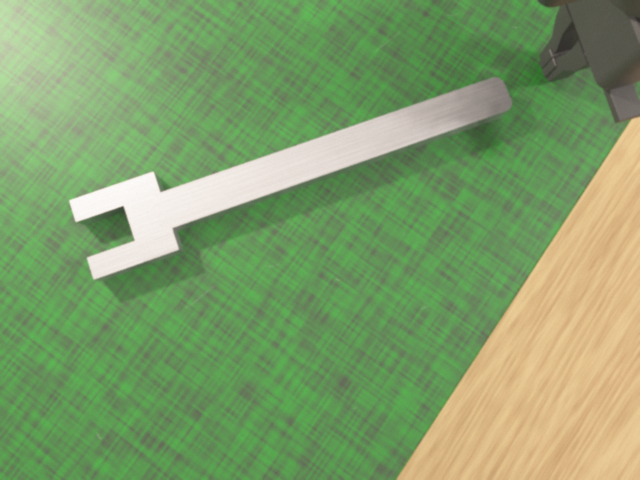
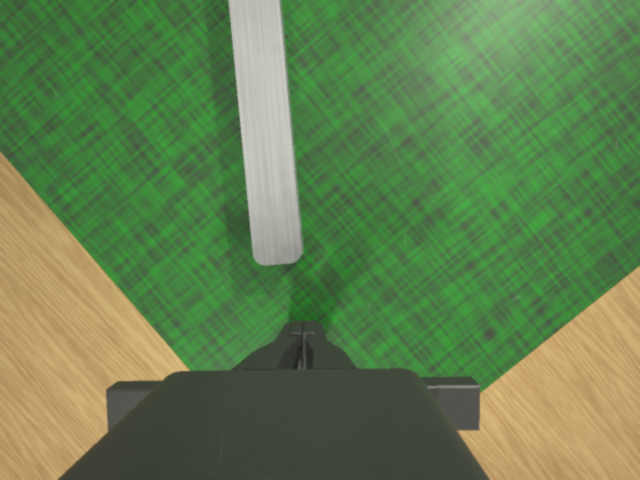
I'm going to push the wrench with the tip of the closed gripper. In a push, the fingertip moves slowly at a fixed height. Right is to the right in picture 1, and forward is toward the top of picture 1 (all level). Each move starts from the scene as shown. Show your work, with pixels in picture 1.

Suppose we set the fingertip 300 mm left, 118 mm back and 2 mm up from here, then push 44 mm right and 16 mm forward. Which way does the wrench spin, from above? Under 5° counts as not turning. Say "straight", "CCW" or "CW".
Center of mass: [279, 173]
Path: [106, 235] to [174, 211]
The line of the push goes through the center of mass.
That leaves almost no lever to turn it.
Answer: straight

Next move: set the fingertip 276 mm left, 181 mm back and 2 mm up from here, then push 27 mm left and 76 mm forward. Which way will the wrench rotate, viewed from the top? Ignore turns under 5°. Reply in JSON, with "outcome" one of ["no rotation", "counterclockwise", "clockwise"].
Center of mass: [279, 173]
Path: [137, 334] to [100, 216]
Looking along the push, its line passes 119 mm left of the center of mass.
Pushing on the left turns it clockwise.
Answer: {"outcome": "clockwise"}
